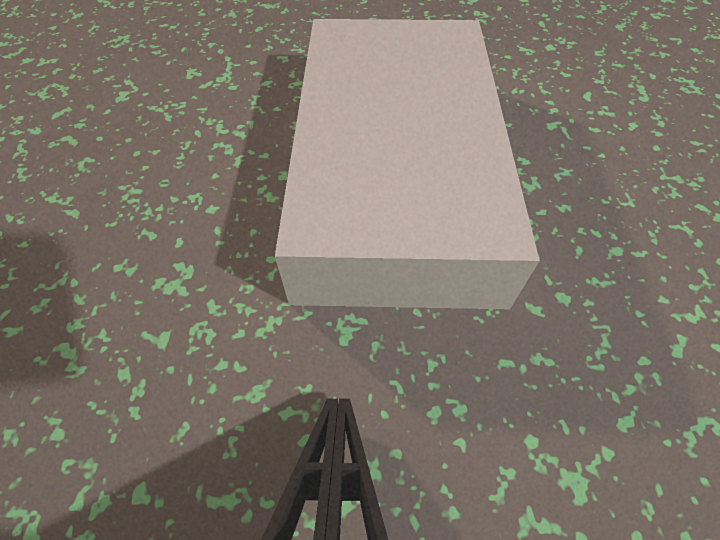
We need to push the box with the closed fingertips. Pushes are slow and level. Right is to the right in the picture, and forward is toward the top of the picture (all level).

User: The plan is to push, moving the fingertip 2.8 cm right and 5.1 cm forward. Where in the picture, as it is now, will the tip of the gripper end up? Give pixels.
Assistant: (440, 232)

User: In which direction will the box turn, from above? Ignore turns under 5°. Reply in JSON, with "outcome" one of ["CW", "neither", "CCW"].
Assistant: {"outcome": "CCW"}

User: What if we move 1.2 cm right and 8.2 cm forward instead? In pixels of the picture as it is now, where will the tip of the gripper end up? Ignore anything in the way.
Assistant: (383, 158)

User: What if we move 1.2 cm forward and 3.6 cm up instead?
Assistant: (331, 281)

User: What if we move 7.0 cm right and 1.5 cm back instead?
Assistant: (675, 479)

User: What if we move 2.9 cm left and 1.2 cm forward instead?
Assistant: (221, 360)

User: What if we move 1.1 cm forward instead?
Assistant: (340, 362)
